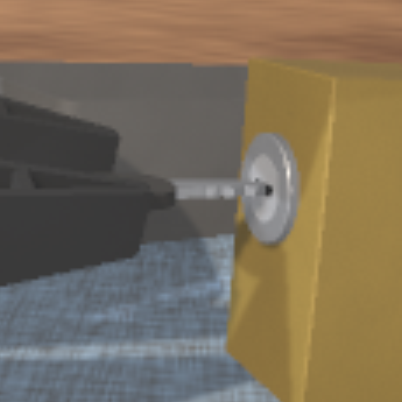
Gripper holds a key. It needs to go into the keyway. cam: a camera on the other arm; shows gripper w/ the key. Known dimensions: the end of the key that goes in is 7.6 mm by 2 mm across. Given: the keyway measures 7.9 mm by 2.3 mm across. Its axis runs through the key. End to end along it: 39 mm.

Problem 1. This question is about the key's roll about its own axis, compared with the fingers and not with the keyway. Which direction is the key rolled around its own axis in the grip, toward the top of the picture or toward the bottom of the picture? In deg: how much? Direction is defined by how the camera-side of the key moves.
Unclear from this view: somewhere between 29° up and 14° down. A closer look or another angle would help.
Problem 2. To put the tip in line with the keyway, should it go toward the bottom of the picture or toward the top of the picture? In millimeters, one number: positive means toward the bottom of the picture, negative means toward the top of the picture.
0
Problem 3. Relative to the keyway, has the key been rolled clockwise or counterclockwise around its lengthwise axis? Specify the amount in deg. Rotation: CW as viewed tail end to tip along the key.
Unclear from this view: probably between 12° clockwise and 32° counterclockwise. I'd look again from closer, or from another side.
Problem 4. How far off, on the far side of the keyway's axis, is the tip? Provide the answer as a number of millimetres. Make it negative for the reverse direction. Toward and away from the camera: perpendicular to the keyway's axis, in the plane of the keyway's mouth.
0
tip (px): (263, 188)
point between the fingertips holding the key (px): (125, 189)
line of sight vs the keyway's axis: 64°
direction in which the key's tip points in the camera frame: [0.92, 0.02, 0.38]
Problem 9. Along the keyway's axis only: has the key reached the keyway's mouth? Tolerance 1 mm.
yes
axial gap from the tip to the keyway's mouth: 0 mm
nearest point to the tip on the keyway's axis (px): (262, 188)
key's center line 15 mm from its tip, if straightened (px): (193, 189)
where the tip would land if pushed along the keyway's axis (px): (263, 188)
